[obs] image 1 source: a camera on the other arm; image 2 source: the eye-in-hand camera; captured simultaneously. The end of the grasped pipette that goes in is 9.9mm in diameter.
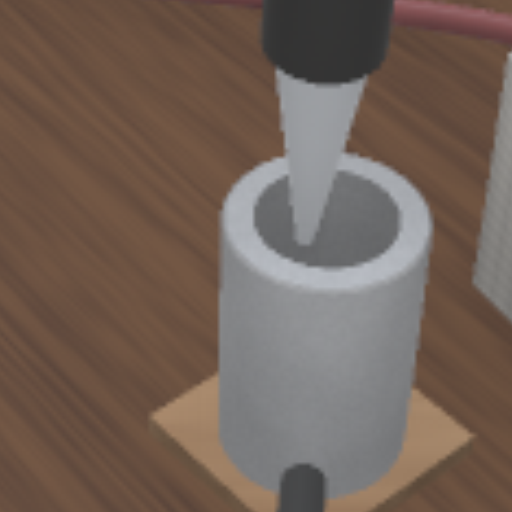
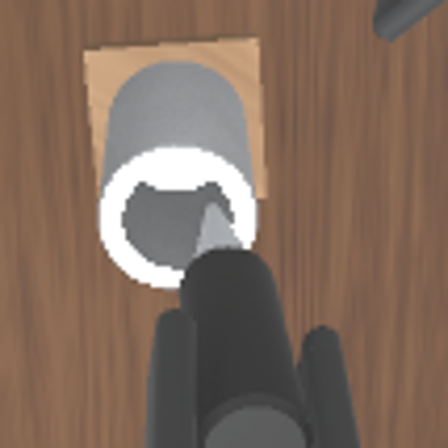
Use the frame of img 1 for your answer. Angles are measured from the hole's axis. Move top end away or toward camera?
away

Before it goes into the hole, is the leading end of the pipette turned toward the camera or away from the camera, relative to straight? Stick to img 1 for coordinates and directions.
away

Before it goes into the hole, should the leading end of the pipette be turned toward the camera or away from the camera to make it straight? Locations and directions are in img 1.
toward

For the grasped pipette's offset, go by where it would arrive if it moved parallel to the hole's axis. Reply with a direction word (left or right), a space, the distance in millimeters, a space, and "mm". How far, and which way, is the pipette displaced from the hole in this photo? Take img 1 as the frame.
left 2 mm

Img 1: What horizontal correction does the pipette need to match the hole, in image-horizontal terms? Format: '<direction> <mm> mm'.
right 2 mm

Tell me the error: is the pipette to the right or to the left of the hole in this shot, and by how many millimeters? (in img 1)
To the left, 2 millimeters

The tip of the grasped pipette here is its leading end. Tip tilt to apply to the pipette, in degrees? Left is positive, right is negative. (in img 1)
-1.5°

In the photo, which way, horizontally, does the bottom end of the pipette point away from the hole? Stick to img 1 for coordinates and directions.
Left

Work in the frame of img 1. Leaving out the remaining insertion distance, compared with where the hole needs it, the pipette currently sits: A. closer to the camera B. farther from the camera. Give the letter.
A

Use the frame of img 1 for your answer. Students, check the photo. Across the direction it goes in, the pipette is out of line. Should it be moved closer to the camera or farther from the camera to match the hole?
Farther

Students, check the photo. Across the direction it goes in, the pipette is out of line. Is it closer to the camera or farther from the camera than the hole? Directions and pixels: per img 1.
Closer
